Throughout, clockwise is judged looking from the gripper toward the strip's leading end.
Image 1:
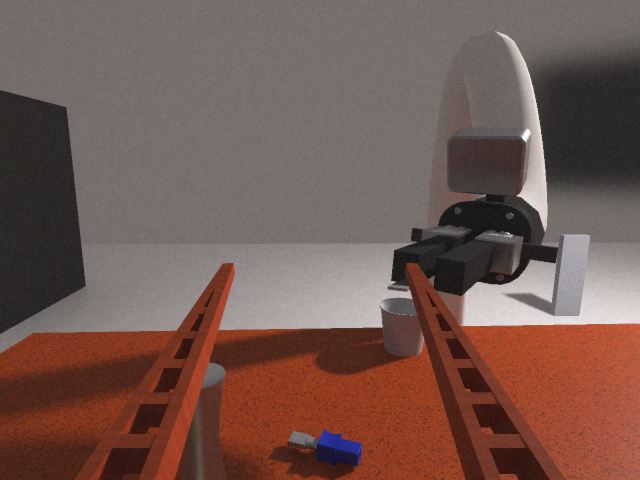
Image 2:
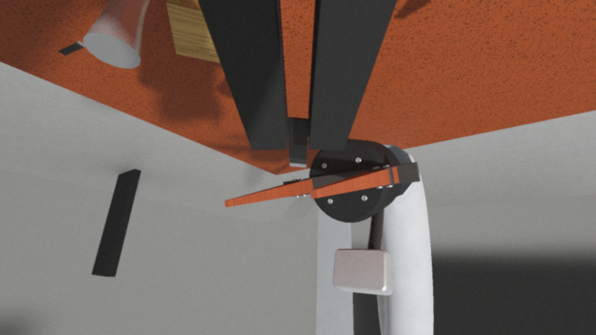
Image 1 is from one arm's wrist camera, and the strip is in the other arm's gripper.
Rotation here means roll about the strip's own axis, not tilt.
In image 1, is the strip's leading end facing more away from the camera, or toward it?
toward
